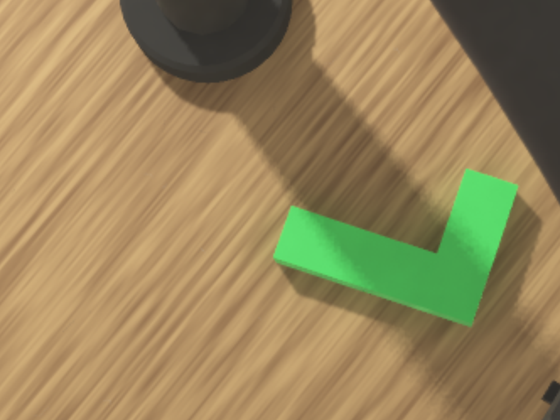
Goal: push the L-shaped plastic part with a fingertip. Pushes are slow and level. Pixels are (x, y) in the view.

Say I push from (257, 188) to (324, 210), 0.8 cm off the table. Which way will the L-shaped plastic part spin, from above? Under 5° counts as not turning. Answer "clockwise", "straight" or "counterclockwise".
straight
